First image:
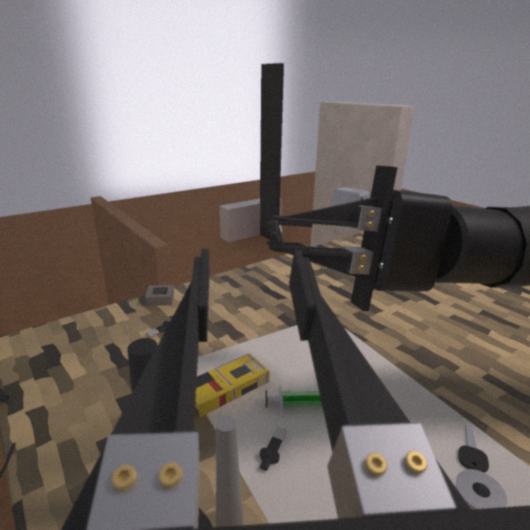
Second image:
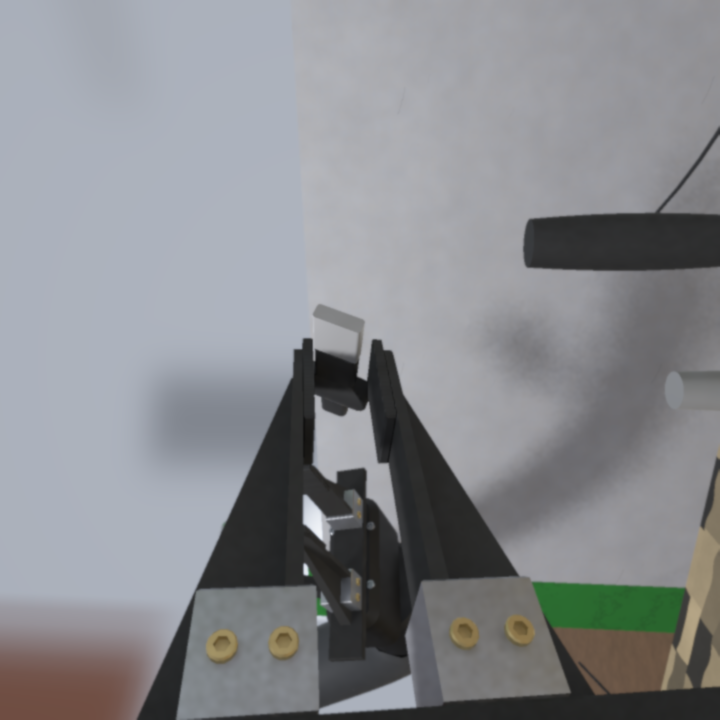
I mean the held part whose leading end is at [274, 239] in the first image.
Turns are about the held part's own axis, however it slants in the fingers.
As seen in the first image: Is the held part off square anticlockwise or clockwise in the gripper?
anticlockwise
